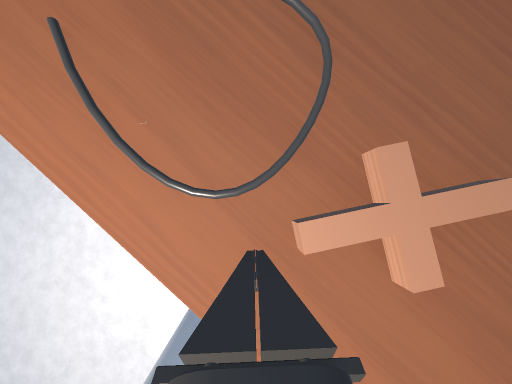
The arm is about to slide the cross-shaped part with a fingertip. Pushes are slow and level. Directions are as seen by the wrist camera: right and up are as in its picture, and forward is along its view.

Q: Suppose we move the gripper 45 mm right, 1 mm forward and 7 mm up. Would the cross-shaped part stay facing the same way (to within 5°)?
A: Yes.

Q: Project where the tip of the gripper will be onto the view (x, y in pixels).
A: (317, 245)
